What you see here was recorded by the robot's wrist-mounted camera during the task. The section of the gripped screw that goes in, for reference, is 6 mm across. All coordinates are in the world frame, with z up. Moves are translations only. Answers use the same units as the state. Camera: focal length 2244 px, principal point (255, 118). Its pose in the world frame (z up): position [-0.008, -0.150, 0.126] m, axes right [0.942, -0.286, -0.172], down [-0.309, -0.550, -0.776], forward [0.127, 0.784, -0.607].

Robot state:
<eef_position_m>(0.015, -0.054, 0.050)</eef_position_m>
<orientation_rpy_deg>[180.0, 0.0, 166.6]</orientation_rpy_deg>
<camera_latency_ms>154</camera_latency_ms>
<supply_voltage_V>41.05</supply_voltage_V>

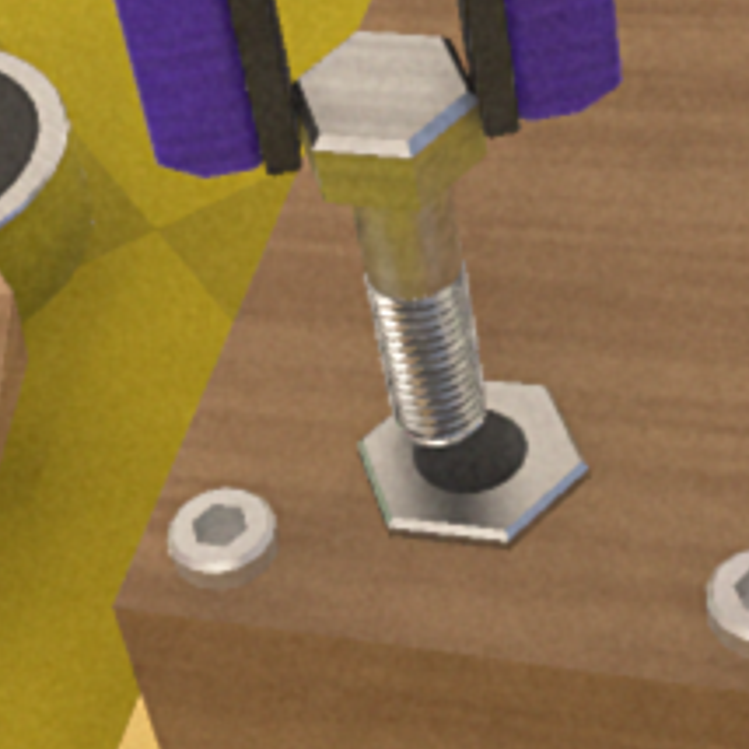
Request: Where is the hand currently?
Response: (0.015, -0.054, 0.050)
